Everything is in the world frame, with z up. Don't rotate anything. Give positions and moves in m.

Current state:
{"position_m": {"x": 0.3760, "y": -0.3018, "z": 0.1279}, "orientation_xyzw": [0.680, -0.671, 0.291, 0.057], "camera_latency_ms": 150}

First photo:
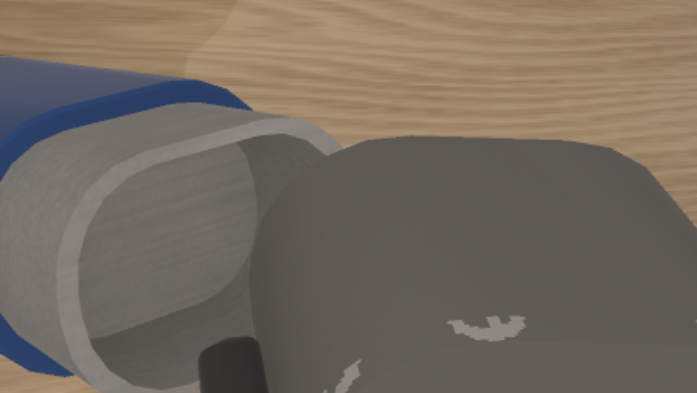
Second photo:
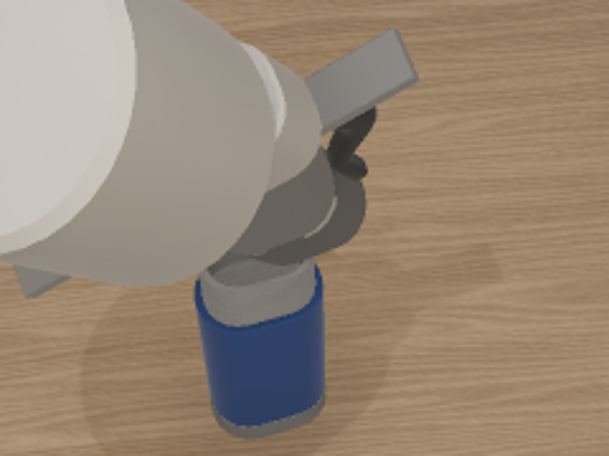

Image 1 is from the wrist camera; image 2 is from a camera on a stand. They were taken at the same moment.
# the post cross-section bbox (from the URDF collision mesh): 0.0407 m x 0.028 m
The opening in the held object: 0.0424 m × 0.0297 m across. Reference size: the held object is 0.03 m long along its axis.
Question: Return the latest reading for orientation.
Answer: [0.680, -0.671, 0.291, 0.057]
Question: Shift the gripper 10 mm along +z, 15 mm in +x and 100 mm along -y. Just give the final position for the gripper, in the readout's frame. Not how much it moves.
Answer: {"x": 0.3910, "y": -0.4018, "z": 0.1379}
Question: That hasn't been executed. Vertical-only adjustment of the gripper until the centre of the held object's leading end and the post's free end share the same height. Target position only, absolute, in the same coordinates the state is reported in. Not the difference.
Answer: {"x": 0.3760, "y": -0.3018, "z": 0.1085}
